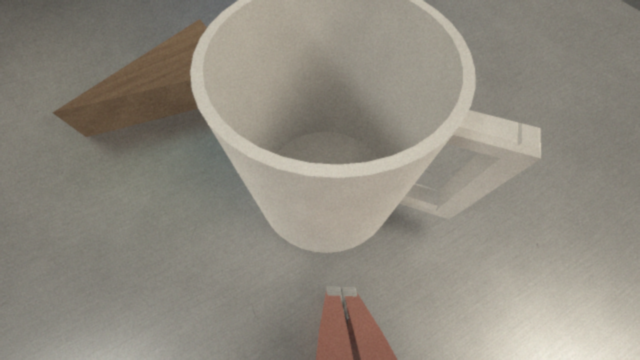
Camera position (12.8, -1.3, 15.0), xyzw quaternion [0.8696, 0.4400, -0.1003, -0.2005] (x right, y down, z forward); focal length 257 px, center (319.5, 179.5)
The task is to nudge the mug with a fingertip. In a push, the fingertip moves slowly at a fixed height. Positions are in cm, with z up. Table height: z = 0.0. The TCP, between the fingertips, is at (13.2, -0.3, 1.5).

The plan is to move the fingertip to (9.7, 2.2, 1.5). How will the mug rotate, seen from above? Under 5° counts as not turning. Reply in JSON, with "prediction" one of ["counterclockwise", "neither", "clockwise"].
{"prediction": "neither"}

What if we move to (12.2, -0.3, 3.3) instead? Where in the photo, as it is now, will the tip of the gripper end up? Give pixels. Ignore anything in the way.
(329, 277)

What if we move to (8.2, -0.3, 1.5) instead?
(283, 217)

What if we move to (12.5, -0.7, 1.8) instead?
(324, 289)
